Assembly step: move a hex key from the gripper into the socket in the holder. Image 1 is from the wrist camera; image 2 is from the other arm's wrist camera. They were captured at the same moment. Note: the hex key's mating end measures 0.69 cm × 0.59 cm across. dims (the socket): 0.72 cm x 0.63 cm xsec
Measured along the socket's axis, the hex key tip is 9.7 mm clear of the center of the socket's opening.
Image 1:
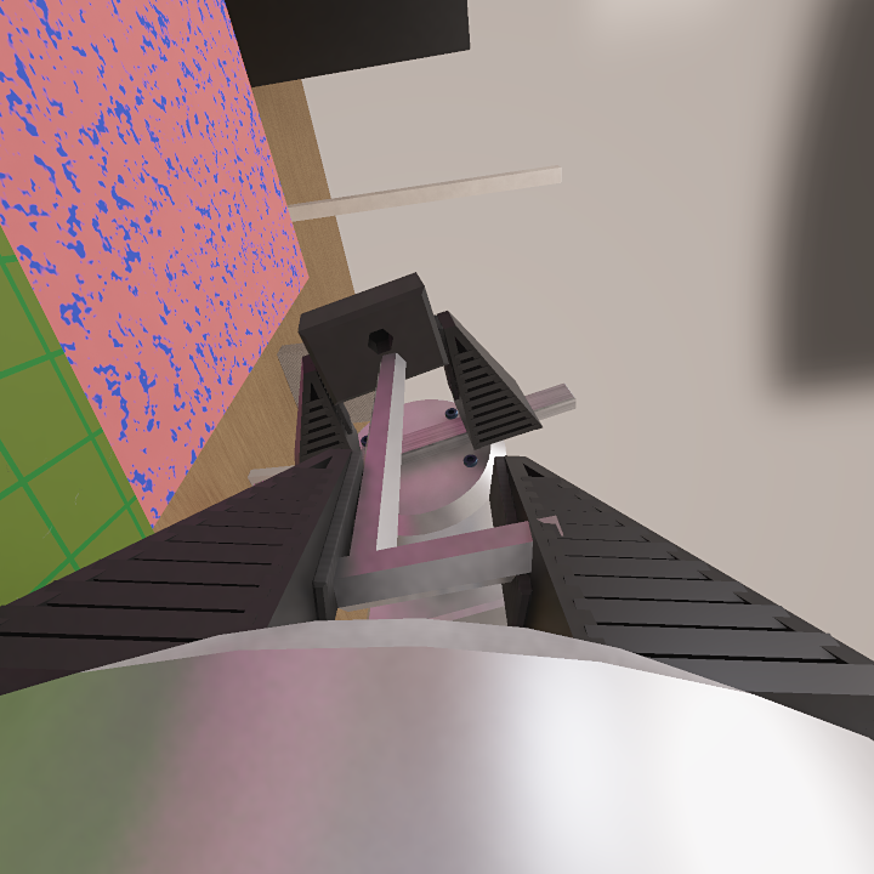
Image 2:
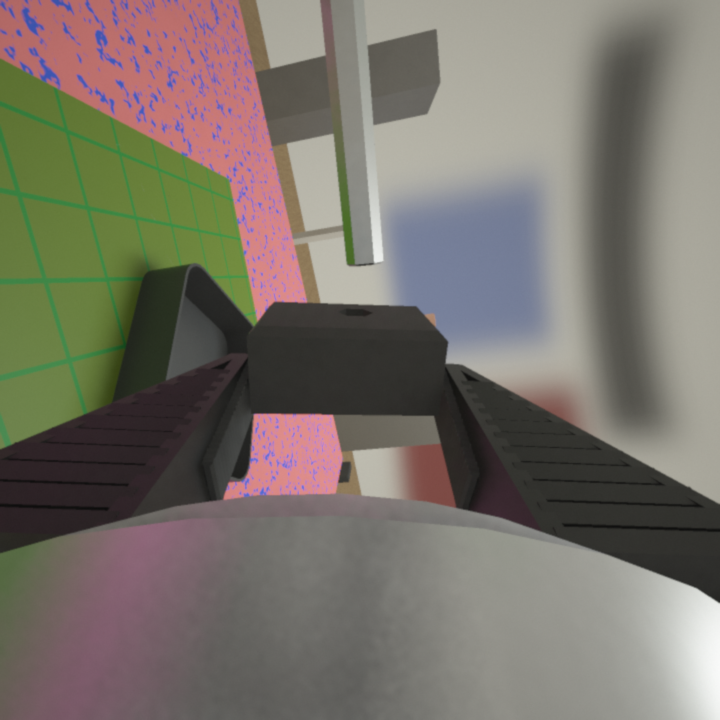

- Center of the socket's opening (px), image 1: (380, 341)
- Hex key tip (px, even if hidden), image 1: (392, 364)
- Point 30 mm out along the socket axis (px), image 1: (392, 393)
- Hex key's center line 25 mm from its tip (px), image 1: (387, 412)
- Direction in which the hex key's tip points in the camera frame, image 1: [-0.04, -0.52, 0.85]
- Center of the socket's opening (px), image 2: (355, 312)
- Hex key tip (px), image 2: (365, 265)
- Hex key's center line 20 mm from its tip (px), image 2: (354, 145)
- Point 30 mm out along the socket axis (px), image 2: (362, 144)
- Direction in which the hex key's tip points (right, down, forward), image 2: [0.09, 0.95, 0.29]
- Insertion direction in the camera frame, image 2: [-0.05, 0.94, 0.34]
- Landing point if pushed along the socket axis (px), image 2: (362, 315)
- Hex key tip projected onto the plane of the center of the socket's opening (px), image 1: (388, 349)
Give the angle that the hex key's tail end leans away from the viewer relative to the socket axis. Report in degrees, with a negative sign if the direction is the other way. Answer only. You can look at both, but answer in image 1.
-3
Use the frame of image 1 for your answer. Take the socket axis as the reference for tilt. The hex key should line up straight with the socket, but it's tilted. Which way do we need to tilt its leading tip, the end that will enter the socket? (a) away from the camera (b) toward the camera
b
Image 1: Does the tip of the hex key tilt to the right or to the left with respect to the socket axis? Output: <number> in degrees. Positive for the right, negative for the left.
8
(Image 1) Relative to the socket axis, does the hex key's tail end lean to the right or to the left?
Left
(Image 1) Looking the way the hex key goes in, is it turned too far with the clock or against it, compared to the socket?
With it
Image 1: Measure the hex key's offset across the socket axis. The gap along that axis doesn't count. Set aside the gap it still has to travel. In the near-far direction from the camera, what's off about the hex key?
It's too far from the camera.
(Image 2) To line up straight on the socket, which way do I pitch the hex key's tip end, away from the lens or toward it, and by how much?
Away from the lens, 3°
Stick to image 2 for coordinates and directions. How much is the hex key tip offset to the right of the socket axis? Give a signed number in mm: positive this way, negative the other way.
1
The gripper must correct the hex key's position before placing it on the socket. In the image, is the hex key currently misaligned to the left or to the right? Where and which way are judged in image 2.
To the right
